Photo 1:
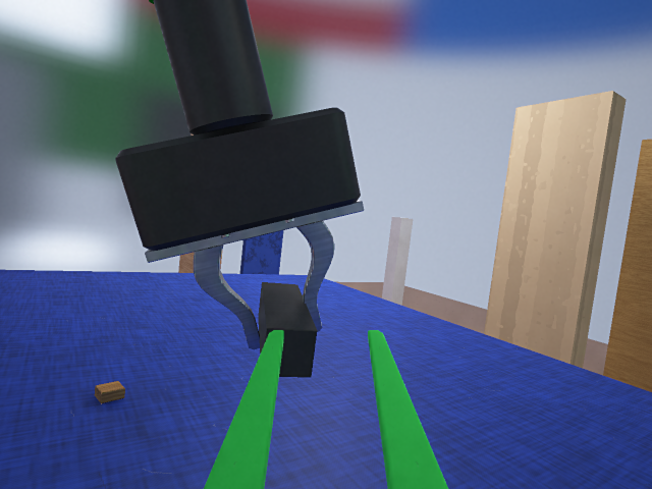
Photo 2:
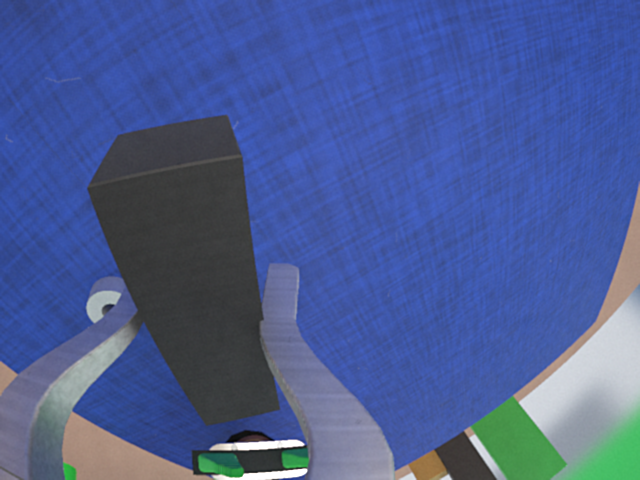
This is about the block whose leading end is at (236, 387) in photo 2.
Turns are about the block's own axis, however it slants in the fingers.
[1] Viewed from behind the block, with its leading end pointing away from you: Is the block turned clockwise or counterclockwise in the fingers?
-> Counterclockwise
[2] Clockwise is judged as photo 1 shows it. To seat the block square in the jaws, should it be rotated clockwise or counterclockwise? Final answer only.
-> Counterclockwise
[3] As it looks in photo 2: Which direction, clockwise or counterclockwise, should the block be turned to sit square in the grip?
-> Clockwise
